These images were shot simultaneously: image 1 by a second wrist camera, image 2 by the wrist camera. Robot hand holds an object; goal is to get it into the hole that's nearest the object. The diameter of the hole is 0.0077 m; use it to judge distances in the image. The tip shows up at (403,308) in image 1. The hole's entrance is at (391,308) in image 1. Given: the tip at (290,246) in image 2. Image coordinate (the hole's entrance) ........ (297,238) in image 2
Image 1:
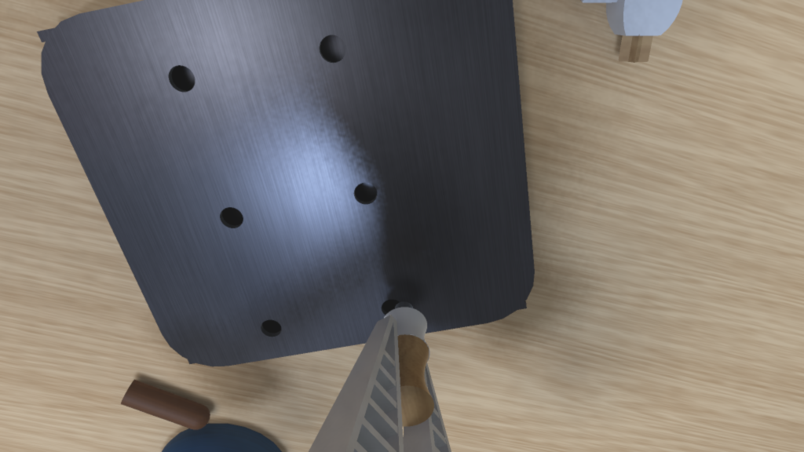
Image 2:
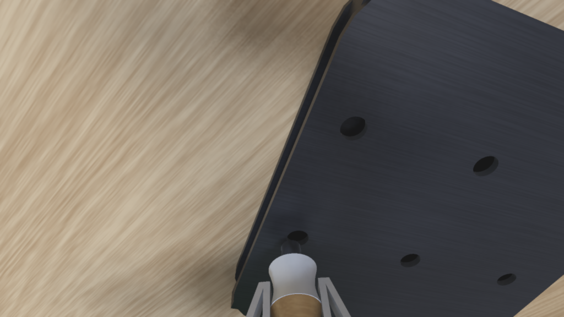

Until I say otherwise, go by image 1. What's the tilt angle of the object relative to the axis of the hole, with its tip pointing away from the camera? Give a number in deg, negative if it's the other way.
-1.2
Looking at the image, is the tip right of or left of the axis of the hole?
Right
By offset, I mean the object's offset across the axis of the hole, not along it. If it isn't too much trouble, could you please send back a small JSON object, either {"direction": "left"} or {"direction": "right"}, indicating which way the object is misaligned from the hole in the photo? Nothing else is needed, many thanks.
{"direction": "right"}
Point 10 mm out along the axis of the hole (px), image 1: (391,324)
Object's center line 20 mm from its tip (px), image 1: (404,344)
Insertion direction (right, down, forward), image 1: [-0.02, -0.41, 0.91]
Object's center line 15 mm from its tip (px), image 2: (293,282)
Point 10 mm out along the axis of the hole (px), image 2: (300,261)
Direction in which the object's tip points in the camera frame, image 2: [-0.04, -0.54, 0.84]
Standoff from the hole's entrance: 0.2 mm
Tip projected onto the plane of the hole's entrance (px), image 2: (290,246)
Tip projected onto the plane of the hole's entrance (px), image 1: (403,308)
